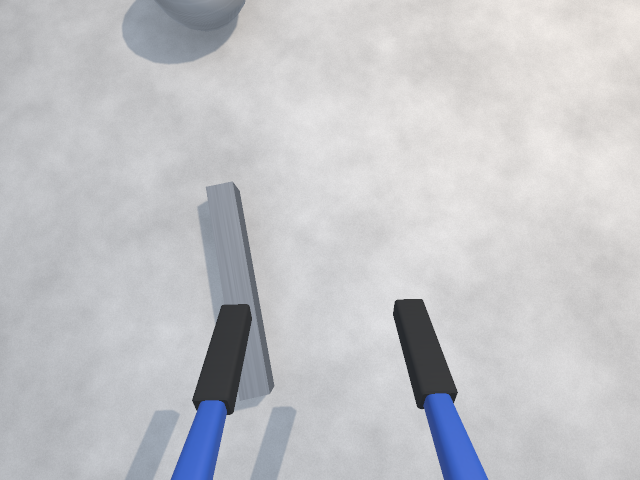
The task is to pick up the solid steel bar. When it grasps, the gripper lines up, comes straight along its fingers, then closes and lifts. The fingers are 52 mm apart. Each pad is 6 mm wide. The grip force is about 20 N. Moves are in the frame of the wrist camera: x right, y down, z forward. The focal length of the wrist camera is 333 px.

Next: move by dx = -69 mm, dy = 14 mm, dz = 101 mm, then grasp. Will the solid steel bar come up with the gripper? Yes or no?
No

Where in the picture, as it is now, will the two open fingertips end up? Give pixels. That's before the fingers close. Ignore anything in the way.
[178, 299] and [256, 297]

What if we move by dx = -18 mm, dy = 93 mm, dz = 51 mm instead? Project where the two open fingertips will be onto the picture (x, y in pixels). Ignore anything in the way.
[235, 469] and [336, 466]

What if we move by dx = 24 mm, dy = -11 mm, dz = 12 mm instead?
[317, 278] and [447, 274]

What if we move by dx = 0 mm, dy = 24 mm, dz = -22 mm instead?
[235, 408] and [409, 403]

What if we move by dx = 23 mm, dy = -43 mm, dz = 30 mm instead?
[315, 202] and [429, 198]

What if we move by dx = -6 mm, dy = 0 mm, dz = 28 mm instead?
[251, 298] and [367, 294]

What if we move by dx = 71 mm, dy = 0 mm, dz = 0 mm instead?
[446, 311] and [588, 307]

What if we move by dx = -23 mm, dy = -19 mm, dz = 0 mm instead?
[188, 259] and [330, 254]

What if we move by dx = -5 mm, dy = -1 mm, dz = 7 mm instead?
[241, 303] and [375, 299]
